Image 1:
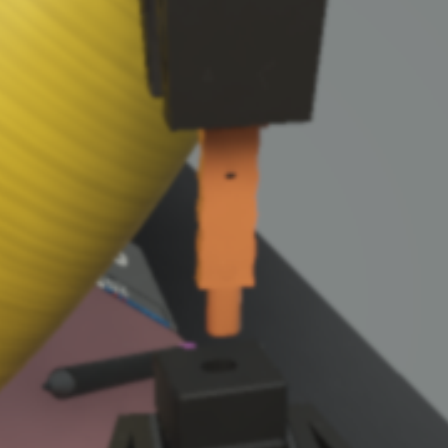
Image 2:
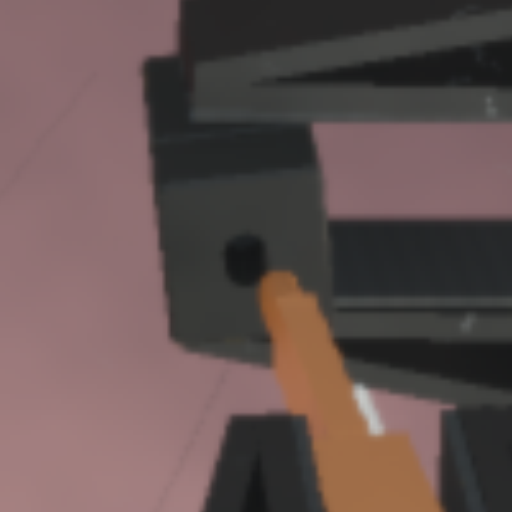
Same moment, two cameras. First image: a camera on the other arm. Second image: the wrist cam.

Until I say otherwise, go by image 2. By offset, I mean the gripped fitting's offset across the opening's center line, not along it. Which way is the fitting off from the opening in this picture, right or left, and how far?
Right, 2 mm
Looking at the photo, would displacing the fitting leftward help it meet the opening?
Yes
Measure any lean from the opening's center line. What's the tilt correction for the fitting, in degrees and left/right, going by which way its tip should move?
5° right
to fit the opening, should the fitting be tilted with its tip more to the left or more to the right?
right
